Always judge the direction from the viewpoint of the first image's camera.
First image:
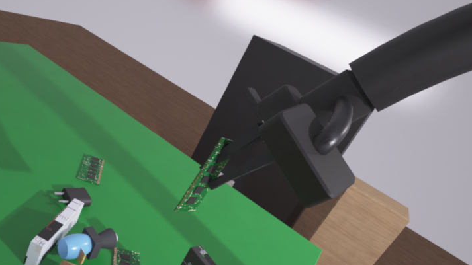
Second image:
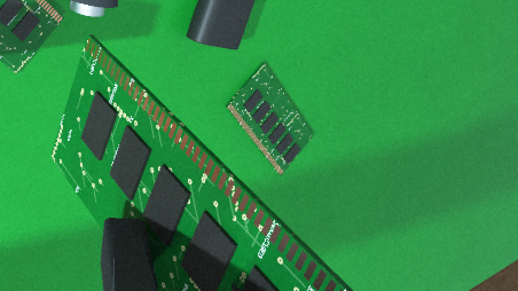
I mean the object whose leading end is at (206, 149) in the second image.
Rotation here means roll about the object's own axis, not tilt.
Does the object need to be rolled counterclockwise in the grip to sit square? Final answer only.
no

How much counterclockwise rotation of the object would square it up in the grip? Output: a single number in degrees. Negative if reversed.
-27.1
